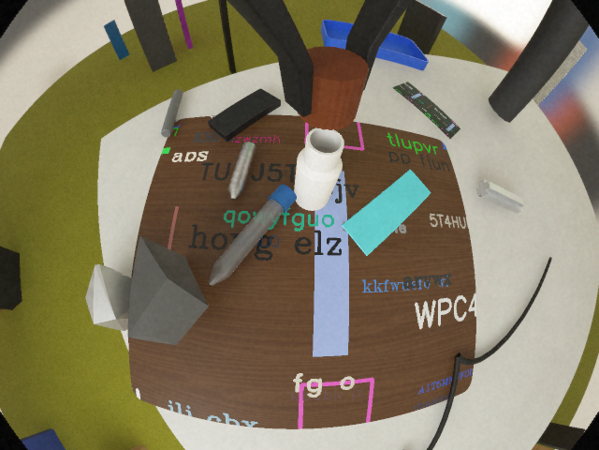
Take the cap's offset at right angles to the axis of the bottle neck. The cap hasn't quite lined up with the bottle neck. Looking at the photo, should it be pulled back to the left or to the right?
It should be pulled back to the right.
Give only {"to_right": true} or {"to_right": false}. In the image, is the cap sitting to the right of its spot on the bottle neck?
{"to_right": false}
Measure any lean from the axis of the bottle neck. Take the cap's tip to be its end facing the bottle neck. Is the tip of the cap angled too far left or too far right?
Too far right
